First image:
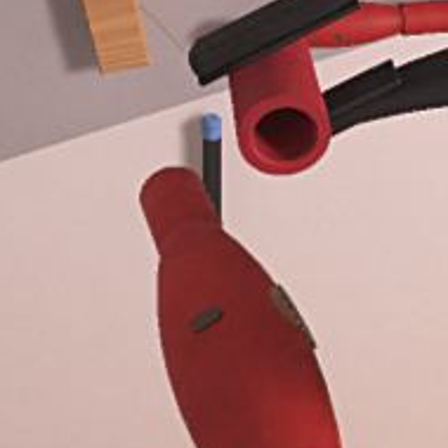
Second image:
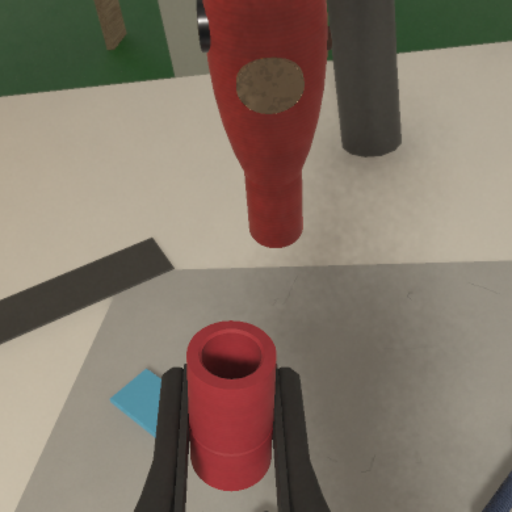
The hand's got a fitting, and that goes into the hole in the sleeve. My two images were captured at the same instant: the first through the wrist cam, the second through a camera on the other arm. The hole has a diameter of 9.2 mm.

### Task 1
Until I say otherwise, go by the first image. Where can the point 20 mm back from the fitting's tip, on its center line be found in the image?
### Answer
(206, 280)
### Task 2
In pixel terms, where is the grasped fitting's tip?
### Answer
(170, 192)
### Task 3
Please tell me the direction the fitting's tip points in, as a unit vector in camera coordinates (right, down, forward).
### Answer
[-0.33, -0.45, 0.83]
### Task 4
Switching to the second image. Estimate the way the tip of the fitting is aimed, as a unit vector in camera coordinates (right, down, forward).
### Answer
[0.08, 0.78, 0.62]
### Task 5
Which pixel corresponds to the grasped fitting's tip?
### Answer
(276, 229)
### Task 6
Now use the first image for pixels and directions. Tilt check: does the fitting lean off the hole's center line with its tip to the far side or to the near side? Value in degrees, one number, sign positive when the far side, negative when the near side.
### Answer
-1
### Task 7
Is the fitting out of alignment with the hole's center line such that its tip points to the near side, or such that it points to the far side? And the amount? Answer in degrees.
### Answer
1 deg to the near side
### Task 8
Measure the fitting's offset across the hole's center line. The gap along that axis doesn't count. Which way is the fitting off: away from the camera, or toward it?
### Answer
toward
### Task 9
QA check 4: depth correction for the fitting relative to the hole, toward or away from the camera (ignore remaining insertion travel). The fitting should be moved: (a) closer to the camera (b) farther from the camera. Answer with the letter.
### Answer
b
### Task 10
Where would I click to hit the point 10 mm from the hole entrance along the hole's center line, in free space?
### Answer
(292, 174)
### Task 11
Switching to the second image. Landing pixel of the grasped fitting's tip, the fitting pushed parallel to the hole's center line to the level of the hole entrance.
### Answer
(273, 286)
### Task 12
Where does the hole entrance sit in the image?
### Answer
(231, 353)
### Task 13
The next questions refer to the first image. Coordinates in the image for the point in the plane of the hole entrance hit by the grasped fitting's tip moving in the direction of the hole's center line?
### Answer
(168, 144)
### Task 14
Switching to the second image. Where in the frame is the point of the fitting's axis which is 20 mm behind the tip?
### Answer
(271, 133)
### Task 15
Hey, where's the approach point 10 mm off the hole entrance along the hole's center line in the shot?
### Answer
(231, 303)
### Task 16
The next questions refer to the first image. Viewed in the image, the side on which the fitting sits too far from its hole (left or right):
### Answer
Left
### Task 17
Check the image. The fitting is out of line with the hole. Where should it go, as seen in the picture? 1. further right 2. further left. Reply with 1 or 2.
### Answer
1
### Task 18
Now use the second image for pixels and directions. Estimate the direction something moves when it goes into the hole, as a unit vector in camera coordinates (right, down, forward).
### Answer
[0.00, 0.88, 0.48]
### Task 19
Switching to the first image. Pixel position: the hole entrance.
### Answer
(284, 136)
